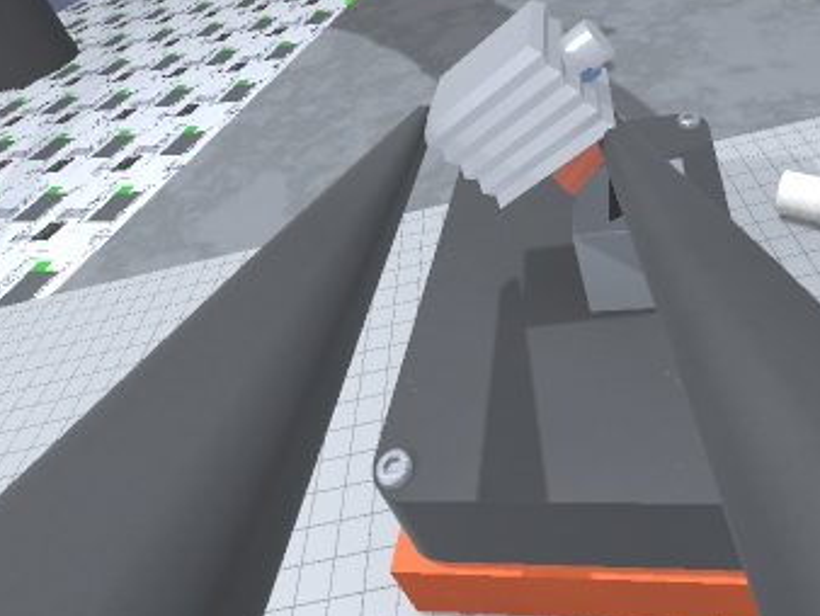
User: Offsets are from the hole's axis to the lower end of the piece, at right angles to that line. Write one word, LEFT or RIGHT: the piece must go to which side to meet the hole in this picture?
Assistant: RIGHT
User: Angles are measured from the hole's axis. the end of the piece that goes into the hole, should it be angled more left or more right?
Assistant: left
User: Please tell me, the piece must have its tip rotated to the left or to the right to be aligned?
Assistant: To the left.
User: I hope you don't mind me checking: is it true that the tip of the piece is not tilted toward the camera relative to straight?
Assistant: No
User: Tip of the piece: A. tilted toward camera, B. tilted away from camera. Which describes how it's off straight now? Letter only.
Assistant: A
